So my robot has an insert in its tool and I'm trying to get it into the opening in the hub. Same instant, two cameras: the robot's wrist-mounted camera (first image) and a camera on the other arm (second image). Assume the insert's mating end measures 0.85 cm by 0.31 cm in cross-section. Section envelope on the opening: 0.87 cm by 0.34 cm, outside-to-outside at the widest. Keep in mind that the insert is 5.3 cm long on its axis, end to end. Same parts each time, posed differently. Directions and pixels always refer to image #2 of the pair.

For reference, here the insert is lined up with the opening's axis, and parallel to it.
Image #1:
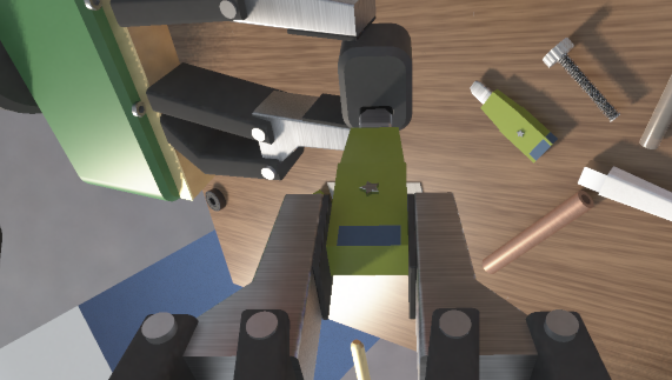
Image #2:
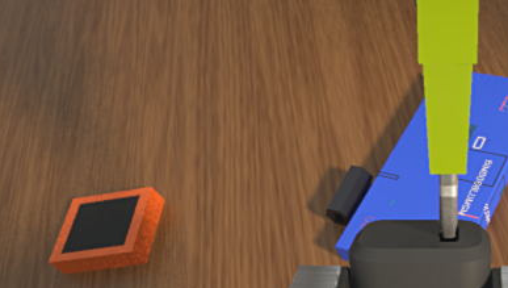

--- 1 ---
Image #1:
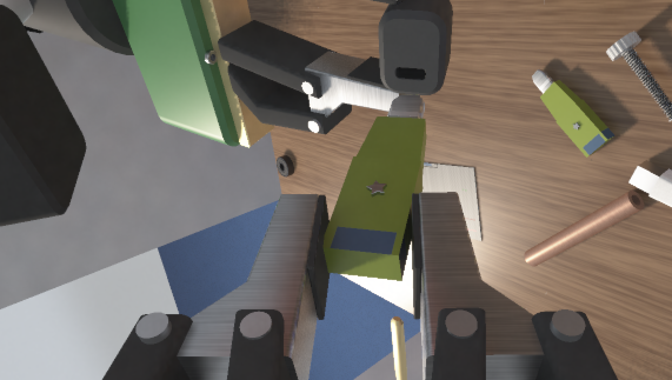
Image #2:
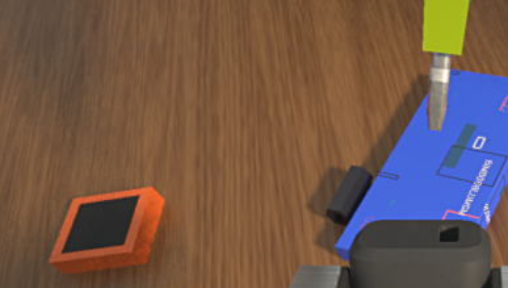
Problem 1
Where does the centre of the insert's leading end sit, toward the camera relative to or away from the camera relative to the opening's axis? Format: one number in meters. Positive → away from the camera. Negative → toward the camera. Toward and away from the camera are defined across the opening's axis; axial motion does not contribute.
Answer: 0.0031
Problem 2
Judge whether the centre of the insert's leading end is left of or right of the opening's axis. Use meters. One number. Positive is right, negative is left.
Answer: -0.0024
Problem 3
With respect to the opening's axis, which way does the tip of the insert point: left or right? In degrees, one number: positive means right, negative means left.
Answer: -6
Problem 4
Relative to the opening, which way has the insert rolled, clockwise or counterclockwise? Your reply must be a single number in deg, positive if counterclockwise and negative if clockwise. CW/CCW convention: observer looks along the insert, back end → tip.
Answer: 3
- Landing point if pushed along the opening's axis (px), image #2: [435, 227]

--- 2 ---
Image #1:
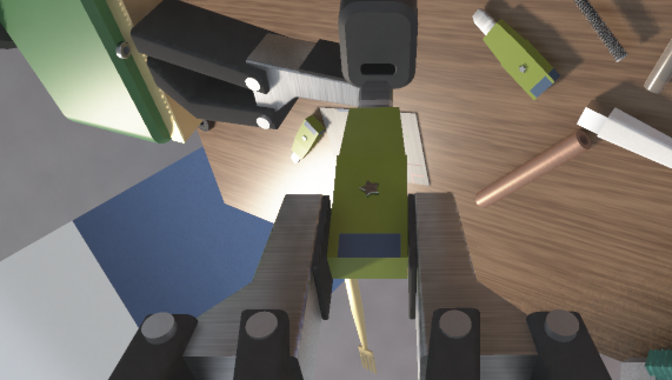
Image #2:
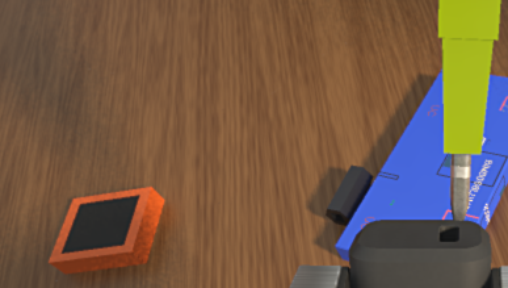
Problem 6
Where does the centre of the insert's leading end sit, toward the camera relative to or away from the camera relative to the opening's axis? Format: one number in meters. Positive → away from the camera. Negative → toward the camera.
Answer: -0.0004
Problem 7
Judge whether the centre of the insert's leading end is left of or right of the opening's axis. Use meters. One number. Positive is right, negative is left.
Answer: 0.0017
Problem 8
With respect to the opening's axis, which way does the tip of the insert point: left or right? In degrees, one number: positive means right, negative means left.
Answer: -2
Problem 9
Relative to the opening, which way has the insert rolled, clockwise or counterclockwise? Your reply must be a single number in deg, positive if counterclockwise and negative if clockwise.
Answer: 2
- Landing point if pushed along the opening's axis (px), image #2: [458, 234]

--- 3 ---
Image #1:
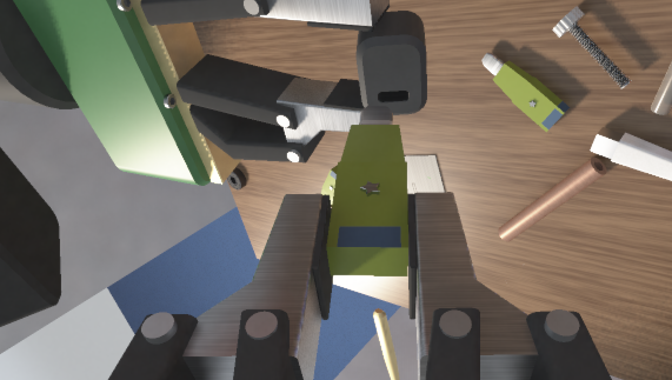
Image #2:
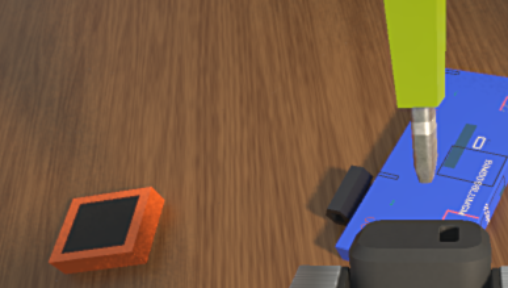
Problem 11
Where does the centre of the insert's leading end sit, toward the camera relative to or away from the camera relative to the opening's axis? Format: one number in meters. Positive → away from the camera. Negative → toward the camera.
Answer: -0.0041
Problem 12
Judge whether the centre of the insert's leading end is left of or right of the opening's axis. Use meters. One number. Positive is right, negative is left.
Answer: -0.0036
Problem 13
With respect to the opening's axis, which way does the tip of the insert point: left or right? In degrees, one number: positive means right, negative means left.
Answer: 2
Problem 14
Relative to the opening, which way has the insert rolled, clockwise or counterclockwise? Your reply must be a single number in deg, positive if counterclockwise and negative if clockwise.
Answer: -4
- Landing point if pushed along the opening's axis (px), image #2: [428, 241]

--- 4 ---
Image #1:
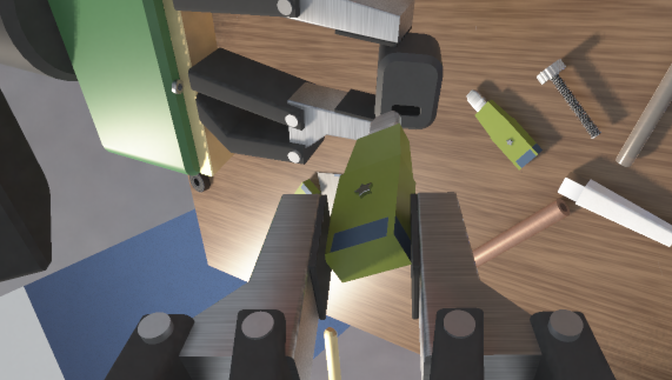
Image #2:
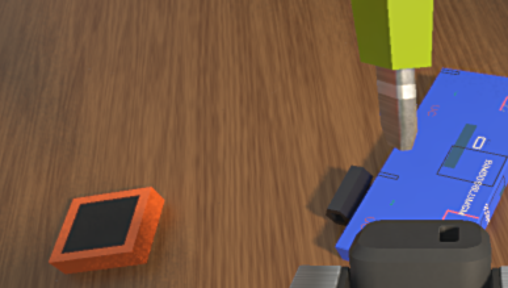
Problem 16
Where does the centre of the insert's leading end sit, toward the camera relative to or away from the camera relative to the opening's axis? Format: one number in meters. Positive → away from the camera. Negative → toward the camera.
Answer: -0.0058
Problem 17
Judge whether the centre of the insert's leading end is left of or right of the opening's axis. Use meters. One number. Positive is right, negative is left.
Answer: -0.0078
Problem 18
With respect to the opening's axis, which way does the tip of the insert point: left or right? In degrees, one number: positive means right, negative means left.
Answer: 2
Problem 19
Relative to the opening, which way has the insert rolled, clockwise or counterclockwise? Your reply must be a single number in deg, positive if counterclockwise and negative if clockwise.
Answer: 30
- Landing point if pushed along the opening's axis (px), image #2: [403, 245]

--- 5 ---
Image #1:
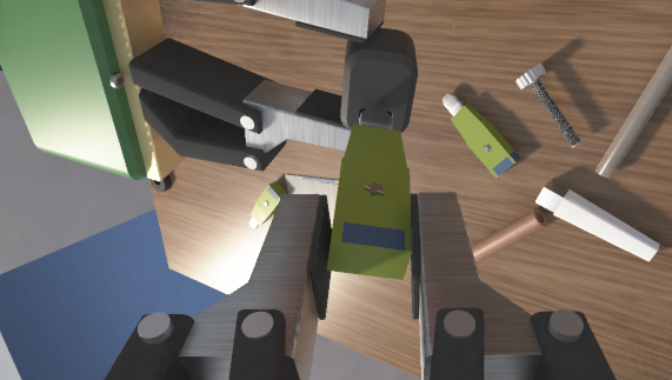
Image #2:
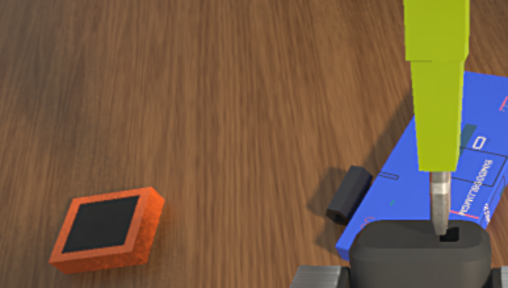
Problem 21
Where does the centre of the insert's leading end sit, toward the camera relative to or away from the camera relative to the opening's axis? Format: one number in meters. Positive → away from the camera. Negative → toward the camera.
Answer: 0.0001
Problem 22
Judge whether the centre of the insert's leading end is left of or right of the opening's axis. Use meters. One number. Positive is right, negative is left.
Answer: -0.0014
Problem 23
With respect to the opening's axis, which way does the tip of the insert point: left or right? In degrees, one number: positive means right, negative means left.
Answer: 0
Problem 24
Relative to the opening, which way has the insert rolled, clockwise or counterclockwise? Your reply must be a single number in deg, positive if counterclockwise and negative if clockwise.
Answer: -3
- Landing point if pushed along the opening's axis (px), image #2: [440, 233]
